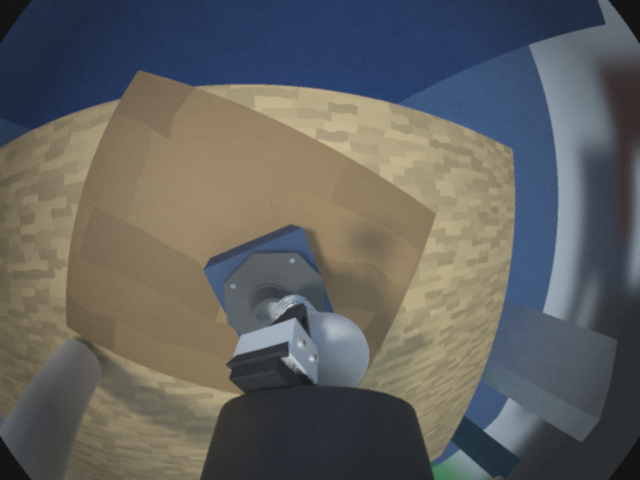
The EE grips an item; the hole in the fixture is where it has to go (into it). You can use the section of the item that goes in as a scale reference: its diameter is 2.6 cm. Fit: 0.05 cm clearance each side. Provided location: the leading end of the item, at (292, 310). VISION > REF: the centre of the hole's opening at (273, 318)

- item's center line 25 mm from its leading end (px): (304, 328)
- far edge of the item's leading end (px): (297, 323)
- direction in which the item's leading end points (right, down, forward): [-0.39, -0.16, 0.91]
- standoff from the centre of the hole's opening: 14.9 mm
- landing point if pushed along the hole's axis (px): (287, 302)
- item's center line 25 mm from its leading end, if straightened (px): (301, 327)

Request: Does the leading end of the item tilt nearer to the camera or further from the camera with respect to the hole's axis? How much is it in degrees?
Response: 3° nearer

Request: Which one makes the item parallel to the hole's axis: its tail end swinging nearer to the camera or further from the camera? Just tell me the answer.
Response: nearer

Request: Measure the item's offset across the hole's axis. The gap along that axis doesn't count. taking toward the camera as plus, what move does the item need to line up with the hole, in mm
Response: -8.0 mm

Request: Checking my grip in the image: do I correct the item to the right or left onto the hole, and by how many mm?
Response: Left, 15.0 mm
